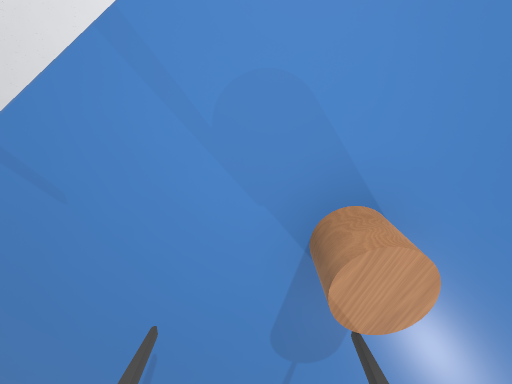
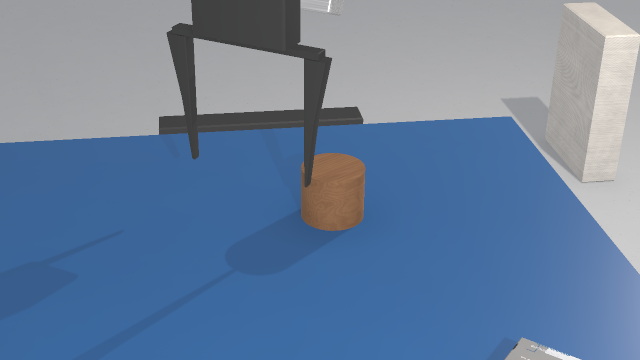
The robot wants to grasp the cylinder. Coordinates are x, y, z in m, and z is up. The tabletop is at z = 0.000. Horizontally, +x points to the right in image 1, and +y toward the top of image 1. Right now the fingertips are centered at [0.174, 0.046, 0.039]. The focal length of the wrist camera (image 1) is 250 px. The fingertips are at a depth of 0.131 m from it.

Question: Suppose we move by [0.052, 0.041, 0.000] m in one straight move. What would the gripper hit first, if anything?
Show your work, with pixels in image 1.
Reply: Path of the gripper's tip: [254, 331] to [366, 265]
Height above the table: 0.039 m to 0.039 m
After 0.001 m, a finger hits the cylinder at [363, 333].
Answer: The cylinder

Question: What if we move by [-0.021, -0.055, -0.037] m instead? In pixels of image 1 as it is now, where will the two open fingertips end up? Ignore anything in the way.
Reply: [158, 342] and [296, 343]

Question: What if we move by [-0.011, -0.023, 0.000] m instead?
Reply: [143, 361] and [326, 362]

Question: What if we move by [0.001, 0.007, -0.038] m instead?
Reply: [178, 272] and [334, 273]

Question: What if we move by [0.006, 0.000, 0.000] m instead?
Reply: [169, 330] and [363, 331]
